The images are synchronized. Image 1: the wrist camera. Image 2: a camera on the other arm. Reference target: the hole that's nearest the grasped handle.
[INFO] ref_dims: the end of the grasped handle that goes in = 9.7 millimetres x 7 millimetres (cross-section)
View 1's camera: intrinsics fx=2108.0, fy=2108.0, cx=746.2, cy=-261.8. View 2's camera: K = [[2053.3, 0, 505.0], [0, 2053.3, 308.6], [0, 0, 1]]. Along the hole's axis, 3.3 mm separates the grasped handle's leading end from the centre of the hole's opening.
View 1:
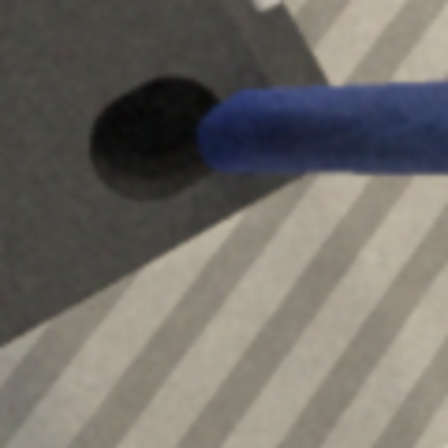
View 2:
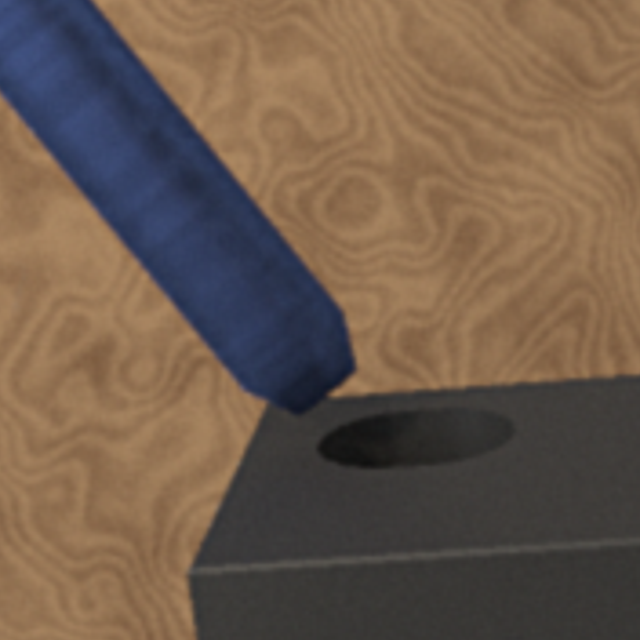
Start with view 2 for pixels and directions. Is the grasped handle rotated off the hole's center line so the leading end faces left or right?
Right

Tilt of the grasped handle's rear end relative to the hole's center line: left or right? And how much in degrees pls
32° left

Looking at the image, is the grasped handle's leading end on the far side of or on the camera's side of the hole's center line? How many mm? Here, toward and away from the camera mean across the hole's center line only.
2.9 mm to the far side

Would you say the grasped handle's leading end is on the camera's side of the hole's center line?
No

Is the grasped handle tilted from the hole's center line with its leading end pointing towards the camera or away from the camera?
Towards

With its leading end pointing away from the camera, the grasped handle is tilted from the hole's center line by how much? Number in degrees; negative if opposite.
-11
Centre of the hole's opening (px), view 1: (159, 138)
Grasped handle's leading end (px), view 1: (221, 131)
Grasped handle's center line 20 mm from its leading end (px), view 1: (318, 129)
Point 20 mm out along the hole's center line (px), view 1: (138, 189)
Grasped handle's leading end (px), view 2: (327, 393)
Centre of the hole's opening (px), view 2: (416, 437)
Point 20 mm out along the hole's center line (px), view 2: (386, 173)
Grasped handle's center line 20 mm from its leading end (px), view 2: (156, 182)
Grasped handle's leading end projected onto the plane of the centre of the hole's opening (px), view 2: (333, 434)
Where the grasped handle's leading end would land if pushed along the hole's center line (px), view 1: (224, 123)
